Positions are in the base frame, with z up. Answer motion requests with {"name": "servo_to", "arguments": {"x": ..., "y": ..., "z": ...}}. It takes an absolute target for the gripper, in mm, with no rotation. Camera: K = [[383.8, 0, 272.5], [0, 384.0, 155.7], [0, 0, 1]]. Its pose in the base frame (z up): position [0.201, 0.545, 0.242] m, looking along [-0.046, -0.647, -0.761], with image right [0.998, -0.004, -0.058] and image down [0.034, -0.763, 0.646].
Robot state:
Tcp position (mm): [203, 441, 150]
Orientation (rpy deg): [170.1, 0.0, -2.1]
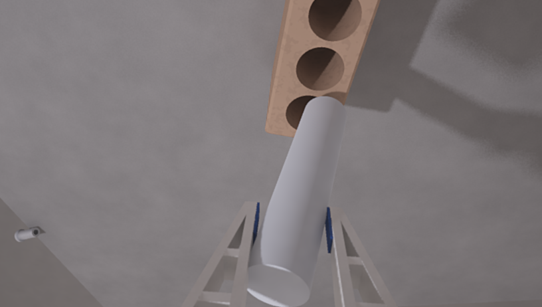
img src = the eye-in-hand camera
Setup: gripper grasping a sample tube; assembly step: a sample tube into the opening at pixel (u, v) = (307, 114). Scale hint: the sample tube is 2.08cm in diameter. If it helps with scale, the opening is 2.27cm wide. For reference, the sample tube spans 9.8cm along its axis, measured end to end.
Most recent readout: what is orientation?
[170.1, 0.0, -2.1]

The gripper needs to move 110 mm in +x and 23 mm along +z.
{"name": "servo_to", "arguments": {"x": 313, "y": 441, "z": 173}}
